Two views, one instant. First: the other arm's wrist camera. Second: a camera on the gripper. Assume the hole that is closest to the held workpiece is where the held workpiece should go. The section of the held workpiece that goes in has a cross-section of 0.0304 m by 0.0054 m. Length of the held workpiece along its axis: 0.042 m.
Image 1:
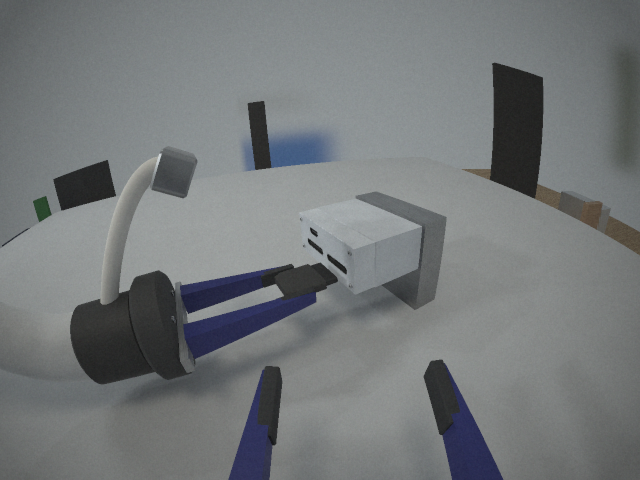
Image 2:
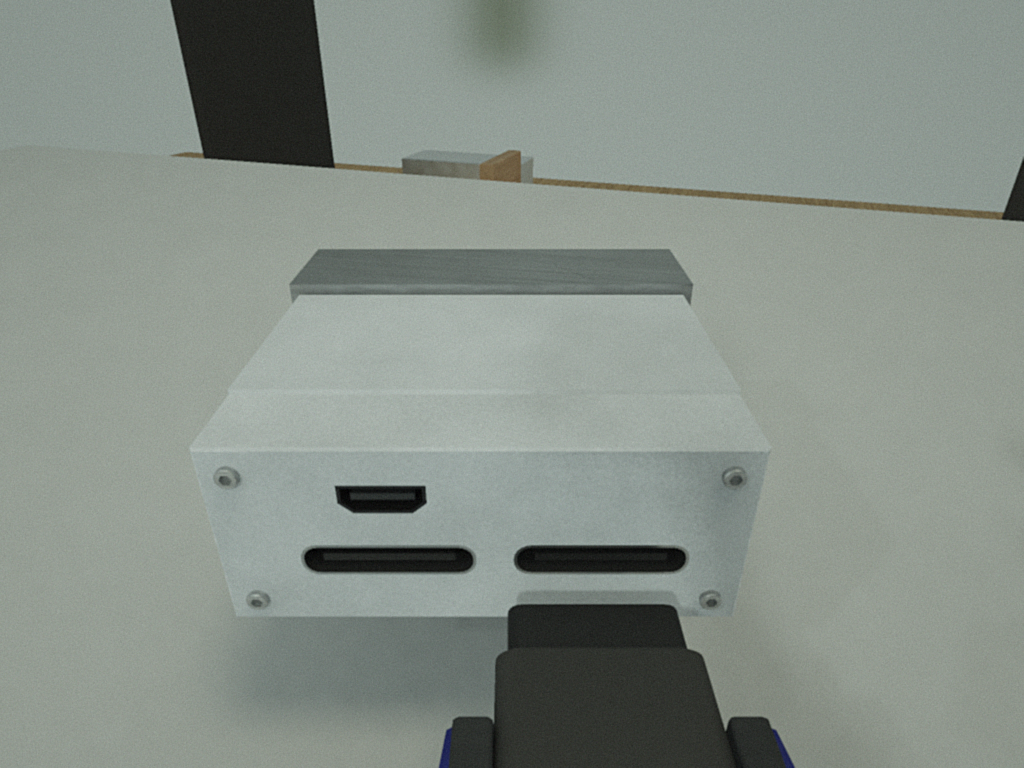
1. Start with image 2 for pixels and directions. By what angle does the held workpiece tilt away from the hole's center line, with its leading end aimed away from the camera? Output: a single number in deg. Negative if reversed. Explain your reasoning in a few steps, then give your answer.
Leading end at (592, 613)
20 mm back along its center line: (605, 716)
If it were straight, that would be at (605, 716)
The difference has a component of 0.0 px closer to the camera
At about 4.14 px/mm, that's 0.0 / 4.14 = 0.0 mm
Its tail end leans asin(0.0 / 20) = 0° that way
Answer: 0
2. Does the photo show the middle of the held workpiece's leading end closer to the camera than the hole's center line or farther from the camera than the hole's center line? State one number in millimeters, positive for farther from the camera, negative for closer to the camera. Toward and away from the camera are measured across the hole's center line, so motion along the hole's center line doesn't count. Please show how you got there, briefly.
Image 2: leading end at (592, 613), hole at (601, 559)
Image 1: leading end at (328, 271), hole at (336, 263)
Let g be the gap along the axis, d the offset away from image 2's camera, and s the offset to the right in image 2
s ≈ -3.1 mm
In image 2 it looks 9.0 mm out along the axis: 0.7 g + 0.72 d + 0.01 s = 9.0
In image 1 it looks 4.3 mm across the axis (down is positive): 0.91 d + 0.41 s = 4.3
Solving: g = 6.6 mm, d = 6.1 mm
Answer: 6.1
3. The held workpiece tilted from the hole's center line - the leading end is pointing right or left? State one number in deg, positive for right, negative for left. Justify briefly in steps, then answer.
Leading end at (592, 613)
20 mm back along its center line: (605, 716)
If it were straight, that would be at (605, 716)
The difference has a component of 0.0 px right
At about 6.54 px/mm, that's 0.0 / 6.54 = 0.0 mm
Its tail end leans asin(0.0 / 20) = 0° that way
Answer: 0
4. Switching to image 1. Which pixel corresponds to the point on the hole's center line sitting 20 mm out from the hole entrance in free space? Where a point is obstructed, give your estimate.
(314, 270)
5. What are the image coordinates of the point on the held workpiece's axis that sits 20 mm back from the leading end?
(306, 279)
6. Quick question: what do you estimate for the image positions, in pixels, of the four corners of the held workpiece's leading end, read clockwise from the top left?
(319, 261), (337, 277), (338, 283), (320, 266)
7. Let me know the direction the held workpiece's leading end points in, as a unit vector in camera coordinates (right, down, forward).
[0.88, -0.25, 0.39]
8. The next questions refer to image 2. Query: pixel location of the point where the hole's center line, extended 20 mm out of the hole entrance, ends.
(616, 650)
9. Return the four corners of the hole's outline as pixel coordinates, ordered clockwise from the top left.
(517, 547), (687, 547), (683, 572), (517, 572)
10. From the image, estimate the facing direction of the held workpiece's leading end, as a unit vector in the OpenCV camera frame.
[0.00, -0.48, 0.88]
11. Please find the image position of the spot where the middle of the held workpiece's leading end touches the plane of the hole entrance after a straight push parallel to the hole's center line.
(588, 585)
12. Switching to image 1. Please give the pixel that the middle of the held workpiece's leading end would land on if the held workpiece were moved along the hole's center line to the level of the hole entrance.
(335, 269)
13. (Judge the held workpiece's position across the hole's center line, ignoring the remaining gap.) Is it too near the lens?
No
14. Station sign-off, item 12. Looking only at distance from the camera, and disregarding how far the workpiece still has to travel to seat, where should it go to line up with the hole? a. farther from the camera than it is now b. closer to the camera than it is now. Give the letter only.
b
